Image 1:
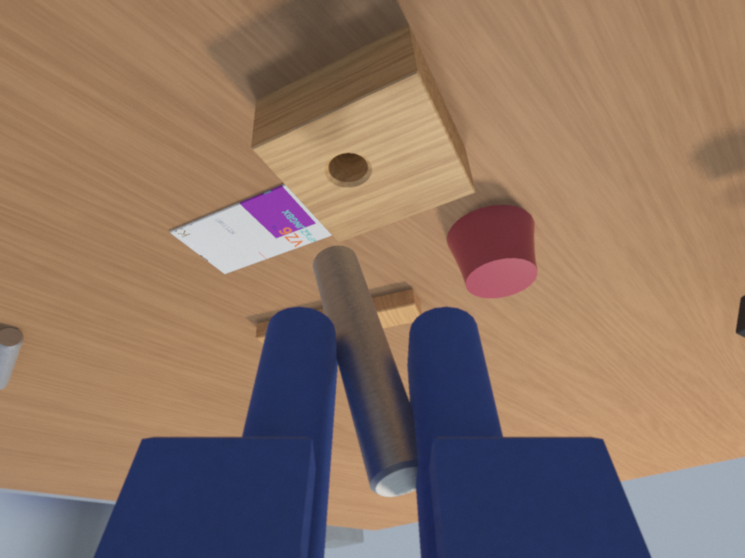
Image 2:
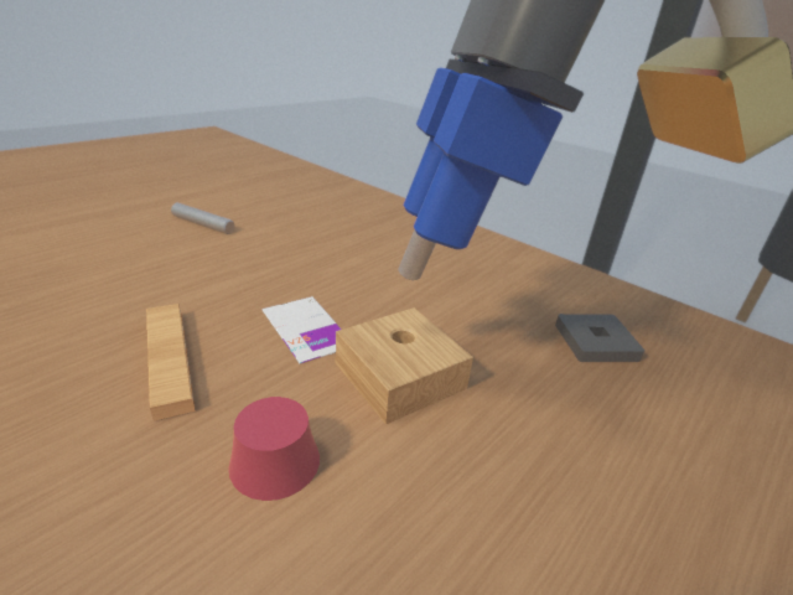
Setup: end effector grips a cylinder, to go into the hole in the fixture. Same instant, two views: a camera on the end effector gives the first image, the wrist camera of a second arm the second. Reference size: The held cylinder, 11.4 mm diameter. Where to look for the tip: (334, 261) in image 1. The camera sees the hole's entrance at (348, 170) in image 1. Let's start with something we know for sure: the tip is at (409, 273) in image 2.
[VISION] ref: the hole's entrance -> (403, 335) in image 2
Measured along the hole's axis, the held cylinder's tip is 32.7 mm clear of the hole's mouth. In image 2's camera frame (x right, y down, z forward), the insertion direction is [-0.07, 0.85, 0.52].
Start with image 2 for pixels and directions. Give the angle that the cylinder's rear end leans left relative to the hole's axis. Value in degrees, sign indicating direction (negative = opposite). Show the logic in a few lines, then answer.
Tip at (409, 273)
10 mm back along its center line: (416, 257)
If it were straight, that would be at (411, 254)
The difference has a component of 5.4 px right
At about 2.17 px/mm, that's 5.4 / 2.17 = 2.5 mm
Its rear end leans asin(2.5 / 10) = 14° that way, so its tip points left
Answer: -14

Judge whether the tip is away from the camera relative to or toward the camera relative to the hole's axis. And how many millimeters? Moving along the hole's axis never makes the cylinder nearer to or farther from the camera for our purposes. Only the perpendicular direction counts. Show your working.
Image 2: tip at (409, 273), hole at (403, 335)
Image 1: tip at (334, 261), hole at (348, 170)
Let g be the gap along the axis, d the offset away from image 2's camera, and s the offset to the right in image 2
s ≈ -0.2 mm
In image 2 it looks 29.3 mm out along the axis: 0.81 g + 0.58 d = 29.3
In image 1 it looks -4.6 mm across the axis (right is positive): -0.98 d + 0.19 s = -4.6
Solving: g = 32.8 mm, d = 4.7 mm
Answer: away, 4.7 mm

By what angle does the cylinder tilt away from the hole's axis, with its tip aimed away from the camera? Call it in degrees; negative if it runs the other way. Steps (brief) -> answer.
If it were straight, the cylinder would be seen about 62° from end-on
It's seen about 54° from end-on
Its rear end leans 62 - 54 = 8° toward the camera, so its tip points away from the camera
Answer: 8

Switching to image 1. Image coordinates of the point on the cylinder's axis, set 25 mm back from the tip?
(357, 334)

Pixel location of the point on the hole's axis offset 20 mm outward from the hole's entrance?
(351, 223)

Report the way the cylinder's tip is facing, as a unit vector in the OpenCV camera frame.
[-0.25, -0.66, 0.71]

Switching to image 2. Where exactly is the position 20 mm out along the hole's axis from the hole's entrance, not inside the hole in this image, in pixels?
(406, 301)

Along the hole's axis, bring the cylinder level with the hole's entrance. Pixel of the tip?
(403, 330)

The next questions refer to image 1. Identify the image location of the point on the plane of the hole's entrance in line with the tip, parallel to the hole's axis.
(332, 169)

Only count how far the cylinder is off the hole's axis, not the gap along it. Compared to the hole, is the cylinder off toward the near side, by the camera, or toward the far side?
Toward the near side, 0.6 mm.
